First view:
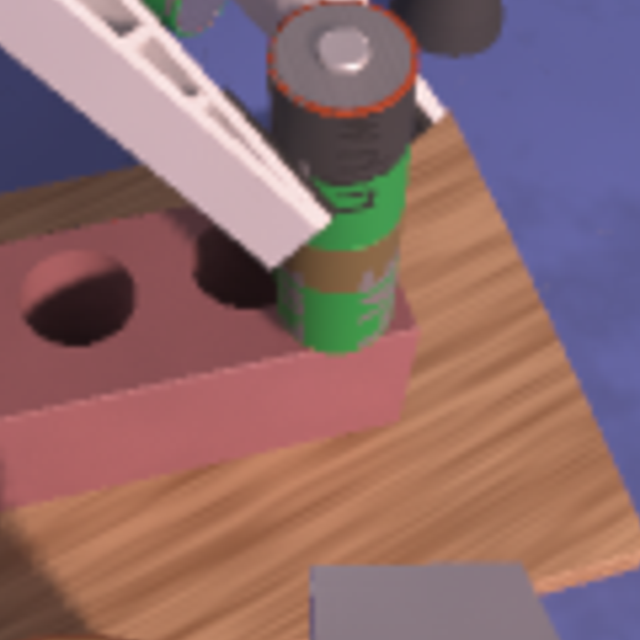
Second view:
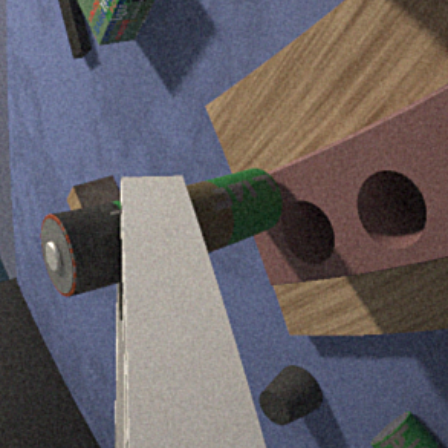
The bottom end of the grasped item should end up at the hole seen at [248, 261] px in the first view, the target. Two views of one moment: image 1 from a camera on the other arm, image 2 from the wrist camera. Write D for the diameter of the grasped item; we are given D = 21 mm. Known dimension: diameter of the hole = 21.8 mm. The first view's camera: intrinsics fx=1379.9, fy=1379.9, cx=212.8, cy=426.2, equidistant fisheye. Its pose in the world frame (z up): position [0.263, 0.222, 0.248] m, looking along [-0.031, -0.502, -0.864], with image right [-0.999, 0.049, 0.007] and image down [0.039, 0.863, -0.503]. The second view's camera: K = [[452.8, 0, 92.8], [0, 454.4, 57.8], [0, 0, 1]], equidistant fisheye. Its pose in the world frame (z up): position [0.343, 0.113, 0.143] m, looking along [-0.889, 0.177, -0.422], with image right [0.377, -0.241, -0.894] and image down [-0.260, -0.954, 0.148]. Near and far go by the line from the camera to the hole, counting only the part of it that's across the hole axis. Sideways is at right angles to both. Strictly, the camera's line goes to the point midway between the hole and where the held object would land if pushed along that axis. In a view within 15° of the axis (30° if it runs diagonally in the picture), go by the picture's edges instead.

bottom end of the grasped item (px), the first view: (335, 303)
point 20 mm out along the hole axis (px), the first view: (251, 193)
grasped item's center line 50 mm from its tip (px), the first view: (340, 139)
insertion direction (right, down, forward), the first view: [-0.01, 0.50, 0.86]
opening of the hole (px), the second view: (307, 233)
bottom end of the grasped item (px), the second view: (258, 199)
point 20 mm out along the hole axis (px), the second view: (262, 259)
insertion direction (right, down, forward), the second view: [0.89, -0.15, 0.42]
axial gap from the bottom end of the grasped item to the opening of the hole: 3.9 mm
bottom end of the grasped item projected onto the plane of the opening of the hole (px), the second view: (266, 195)
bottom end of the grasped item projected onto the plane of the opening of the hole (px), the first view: (333, 315)
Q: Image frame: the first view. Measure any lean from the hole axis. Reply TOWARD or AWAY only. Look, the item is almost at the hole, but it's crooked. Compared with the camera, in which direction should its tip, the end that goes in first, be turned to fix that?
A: TOWARD
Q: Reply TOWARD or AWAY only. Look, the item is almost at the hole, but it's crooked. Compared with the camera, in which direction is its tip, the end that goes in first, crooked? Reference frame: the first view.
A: AWAY
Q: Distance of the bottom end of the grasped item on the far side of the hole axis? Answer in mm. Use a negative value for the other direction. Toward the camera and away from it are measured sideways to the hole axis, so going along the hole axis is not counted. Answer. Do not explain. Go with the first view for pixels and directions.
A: -10.4
